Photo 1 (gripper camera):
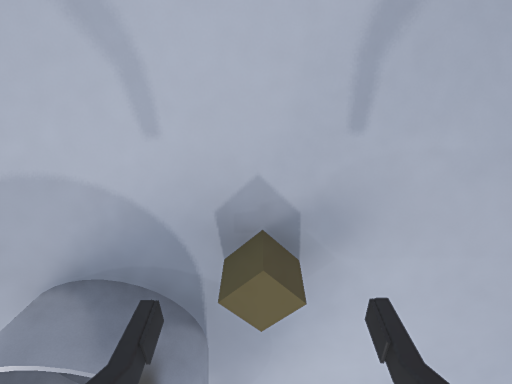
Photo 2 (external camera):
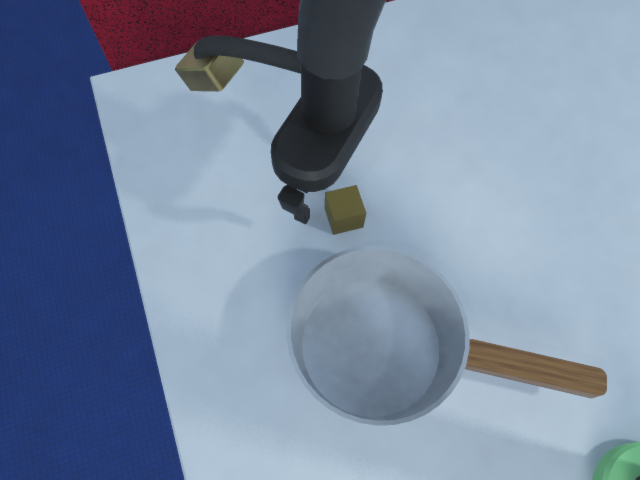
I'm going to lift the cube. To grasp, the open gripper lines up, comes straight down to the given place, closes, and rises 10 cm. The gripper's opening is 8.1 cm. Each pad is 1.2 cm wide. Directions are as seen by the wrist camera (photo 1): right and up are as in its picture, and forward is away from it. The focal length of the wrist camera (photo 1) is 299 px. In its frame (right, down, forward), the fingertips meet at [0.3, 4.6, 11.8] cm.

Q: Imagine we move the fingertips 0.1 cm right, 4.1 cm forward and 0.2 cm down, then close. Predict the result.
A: It's held firmly, and lifts cleanly.
